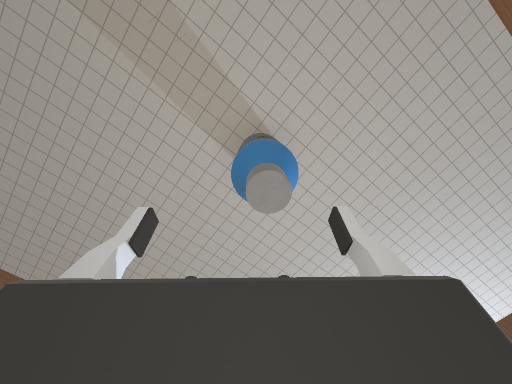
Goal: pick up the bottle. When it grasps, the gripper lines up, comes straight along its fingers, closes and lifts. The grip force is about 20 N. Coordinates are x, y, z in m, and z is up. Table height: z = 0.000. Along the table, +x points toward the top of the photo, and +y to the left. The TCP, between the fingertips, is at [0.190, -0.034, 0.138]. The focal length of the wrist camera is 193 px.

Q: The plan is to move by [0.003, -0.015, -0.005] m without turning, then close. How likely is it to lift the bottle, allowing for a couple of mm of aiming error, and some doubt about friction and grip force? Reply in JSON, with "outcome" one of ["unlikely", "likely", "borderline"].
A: {"outcome": "borderline"}
